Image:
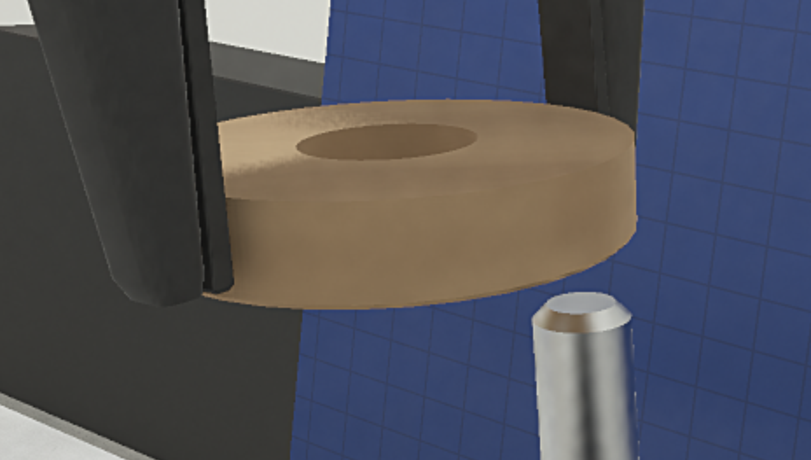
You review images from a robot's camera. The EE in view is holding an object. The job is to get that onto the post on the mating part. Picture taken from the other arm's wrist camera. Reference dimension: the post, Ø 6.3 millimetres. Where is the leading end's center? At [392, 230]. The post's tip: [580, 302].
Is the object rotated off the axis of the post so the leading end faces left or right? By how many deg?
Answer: Left, 1.4°
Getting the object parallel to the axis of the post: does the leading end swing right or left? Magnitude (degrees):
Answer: Right, 1.4°
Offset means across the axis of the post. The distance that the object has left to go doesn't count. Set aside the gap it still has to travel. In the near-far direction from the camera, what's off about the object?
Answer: It's too near the camera.
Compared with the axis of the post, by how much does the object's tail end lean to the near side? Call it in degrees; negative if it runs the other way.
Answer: 1.3
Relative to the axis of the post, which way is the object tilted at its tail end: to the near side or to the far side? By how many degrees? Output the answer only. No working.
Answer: Near side, 1.3°
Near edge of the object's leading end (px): [374, 311]
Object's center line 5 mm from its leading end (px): [387, 145]
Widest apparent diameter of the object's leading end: 496 px
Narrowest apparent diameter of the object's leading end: 134 px
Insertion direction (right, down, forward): [0.07, 0.99, 0.10]
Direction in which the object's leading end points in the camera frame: [0.04, 0.99, 0.13]
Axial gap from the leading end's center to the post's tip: 7 mm
